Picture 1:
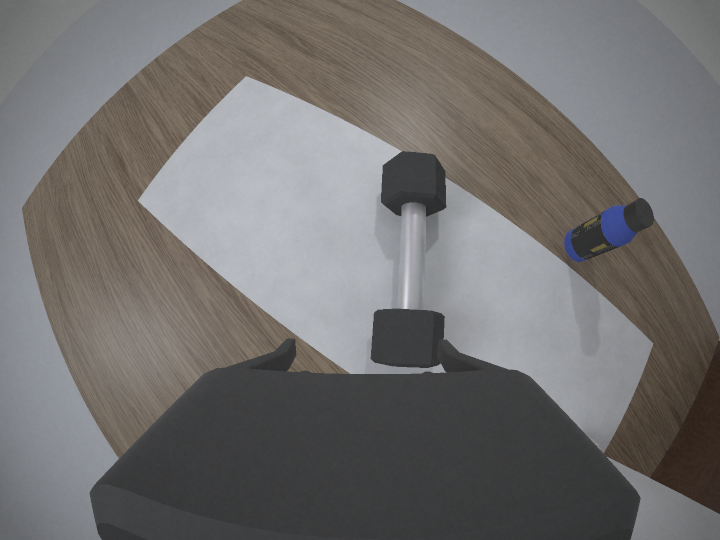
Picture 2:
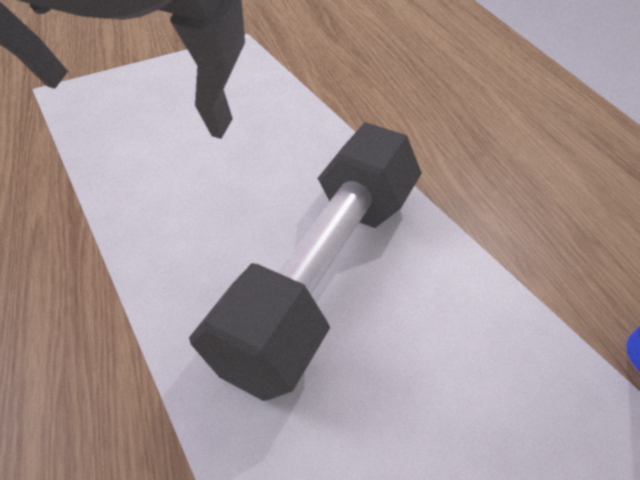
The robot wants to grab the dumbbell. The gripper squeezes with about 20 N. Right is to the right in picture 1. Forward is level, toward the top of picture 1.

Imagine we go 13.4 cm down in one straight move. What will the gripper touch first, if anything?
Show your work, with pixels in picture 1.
Path of the gripper's tip: [366, 349] to [366, 341]
Height above the table: 16.3 cm to 2.9 cm
After 10.6 cm, a finger hits the dumbbell at [409, 347].
Answer: The dumbbell
